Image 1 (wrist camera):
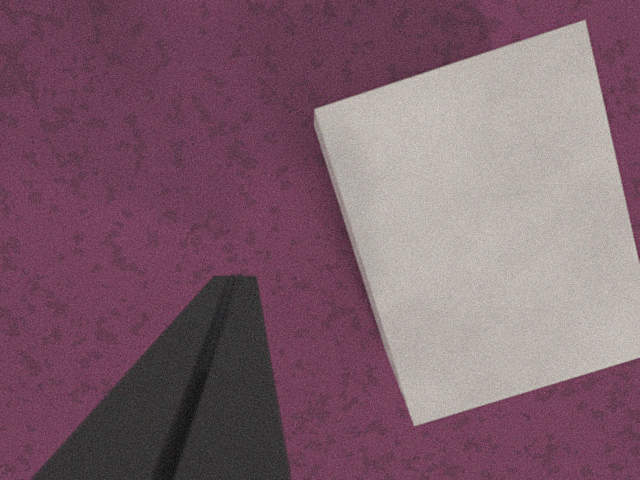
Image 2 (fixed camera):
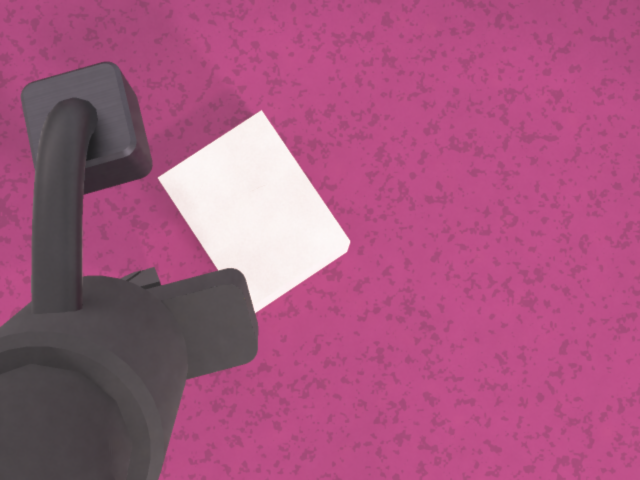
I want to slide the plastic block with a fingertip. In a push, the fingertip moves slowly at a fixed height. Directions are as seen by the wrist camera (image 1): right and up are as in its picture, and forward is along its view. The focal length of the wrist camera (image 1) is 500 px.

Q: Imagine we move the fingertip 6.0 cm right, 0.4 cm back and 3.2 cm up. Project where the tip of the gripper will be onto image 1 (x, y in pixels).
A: [476, 173]

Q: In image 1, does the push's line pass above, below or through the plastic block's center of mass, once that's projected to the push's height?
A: Above it

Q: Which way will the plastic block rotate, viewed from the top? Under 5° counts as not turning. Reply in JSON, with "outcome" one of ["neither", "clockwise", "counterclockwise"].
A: {"outcome": "clockwise"}
